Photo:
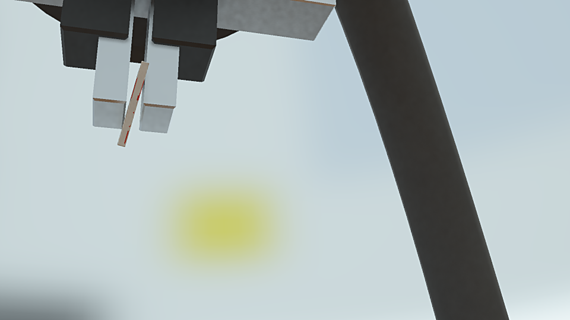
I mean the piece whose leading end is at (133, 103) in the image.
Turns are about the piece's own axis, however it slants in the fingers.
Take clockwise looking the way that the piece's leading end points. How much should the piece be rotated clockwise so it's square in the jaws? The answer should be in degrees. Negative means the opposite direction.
11
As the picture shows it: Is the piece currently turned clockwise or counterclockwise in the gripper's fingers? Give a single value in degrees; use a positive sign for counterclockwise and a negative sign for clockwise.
-11
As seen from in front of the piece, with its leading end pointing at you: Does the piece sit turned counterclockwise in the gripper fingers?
no
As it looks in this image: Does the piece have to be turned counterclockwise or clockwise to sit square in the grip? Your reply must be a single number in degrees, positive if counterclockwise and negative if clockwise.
11
